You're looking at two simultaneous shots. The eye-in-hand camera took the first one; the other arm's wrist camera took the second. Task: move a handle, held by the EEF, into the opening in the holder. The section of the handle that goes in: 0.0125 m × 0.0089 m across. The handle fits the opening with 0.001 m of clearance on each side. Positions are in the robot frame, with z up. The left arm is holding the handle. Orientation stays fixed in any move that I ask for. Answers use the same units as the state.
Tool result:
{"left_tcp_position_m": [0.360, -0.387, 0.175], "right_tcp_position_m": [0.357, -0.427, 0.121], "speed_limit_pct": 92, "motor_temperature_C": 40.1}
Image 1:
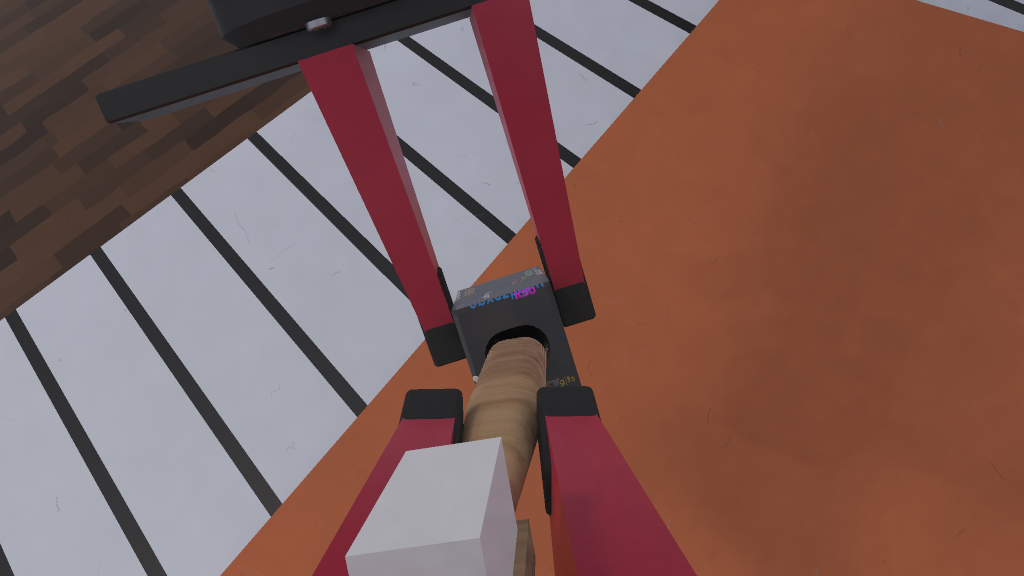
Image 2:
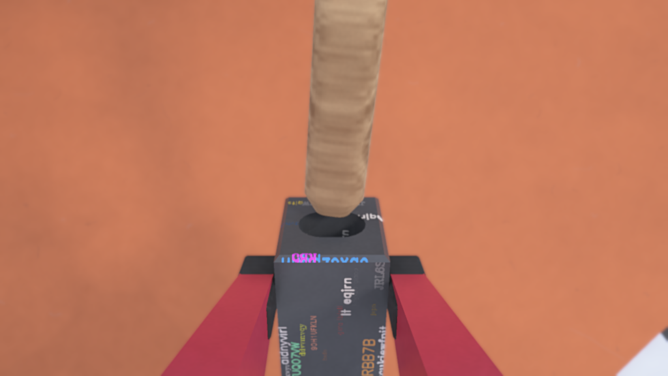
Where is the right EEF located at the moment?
[0.357, -0.427, 0.121]

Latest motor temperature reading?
40.1 C

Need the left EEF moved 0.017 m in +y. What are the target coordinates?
[0.360, -0.370, 0.175]
